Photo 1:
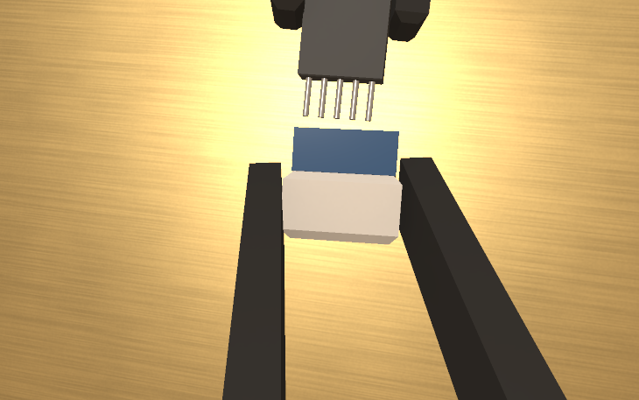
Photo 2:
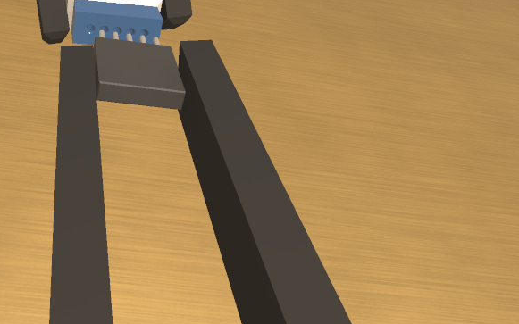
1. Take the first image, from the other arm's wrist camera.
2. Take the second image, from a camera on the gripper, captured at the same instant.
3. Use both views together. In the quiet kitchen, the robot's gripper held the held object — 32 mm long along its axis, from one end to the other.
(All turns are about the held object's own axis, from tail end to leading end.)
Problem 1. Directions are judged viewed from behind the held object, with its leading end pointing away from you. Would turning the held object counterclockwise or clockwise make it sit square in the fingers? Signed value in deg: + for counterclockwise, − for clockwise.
10

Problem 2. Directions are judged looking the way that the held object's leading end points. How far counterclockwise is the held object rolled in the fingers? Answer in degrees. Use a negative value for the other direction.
-10
